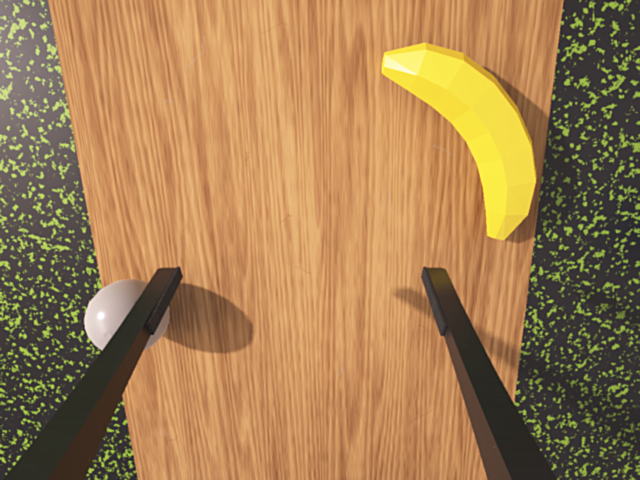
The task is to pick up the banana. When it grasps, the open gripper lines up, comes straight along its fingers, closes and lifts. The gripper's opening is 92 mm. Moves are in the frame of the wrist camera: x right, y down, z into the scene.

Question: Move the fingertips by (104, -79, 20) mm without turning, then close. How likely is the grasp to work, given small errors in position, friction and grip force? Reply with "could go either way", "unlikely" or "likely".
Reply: unlikely
